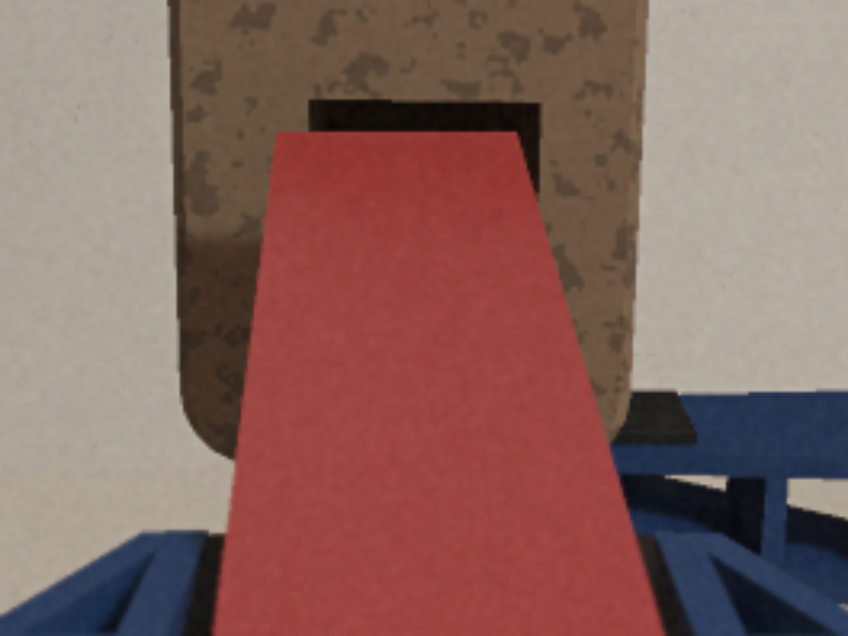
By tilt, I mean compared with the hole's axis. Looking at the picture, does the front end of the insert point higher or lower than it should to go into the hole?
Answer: higher

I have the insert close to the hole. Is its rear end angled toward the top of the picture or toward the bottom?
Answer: Bottom

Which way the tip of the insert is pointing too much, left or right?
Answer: It points too much to the left.

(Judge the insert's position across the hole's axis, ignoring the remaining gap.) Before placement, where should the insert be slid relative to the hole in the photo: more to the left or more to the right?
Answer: It should be slid more to the right.
